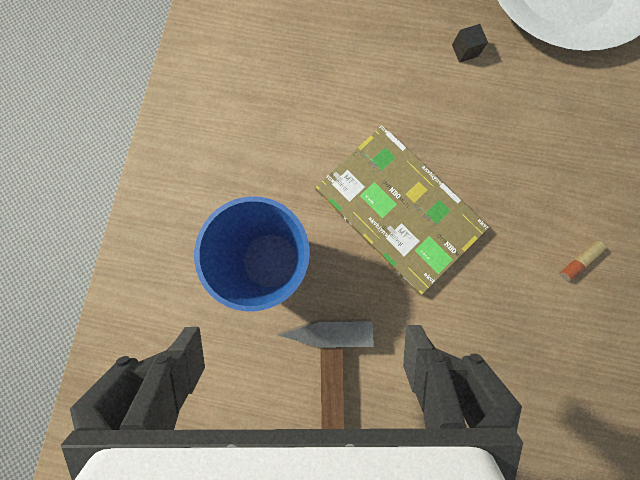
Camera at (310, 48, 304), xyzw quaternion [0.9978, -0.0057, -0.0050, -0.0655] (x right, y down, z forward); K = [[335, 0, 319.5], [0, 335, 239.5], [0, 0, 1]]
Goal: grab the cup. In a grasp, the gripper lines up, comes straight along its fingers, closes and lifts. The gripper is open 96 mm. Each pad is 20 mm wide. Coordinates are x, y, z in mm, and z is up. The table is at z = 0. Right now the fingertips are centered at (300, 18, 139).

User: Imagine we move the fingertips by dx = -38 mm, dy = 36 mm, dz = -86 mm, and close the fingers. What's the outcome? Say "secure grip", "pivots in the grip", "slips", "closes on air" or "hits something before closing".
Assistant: secure grip

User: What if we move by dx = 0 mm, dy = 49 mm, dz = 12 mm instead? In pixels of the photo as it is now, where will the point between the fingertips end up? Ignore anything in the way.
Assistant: (301, 241)

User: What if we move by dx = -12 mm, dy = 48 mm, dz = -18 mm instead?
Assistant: (283, 250)

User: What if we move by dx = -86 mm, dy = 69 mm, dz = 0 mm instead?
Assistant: (132, 208)

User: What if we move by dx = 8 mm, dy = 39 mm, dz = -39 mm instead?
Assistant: (320, 269)
